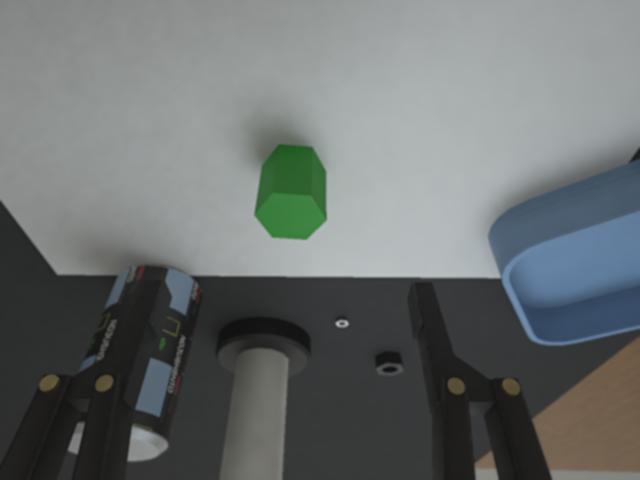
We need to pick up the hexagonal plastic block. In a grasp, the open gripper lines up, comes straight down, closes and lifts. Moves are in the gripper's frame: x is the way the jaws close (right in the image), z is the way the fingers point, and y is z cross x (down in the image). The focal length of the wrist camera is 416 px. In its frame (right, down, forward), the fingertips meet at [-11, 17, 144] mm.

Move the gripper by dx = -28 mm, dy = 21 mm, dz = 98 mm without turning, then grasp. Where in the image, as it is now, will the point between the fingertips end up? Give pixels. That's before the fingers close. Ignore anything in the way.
[249, 162]

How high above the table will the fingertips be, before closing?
16 mm

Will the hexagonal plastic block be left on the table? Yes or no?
Yes
